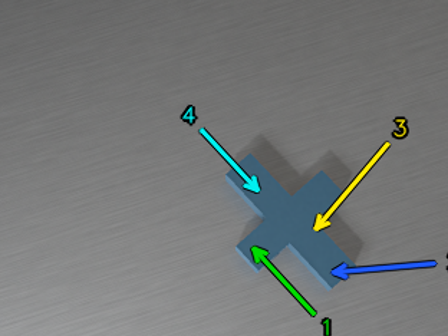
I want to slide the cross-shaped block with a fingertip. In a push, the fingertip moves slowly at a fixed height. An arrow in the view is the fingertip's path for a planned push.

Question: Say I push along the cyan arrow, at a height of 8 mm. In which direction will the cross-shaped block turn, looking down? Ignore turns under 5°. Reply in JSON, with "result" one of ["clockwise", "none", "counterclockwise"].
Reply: {"result": "none"}
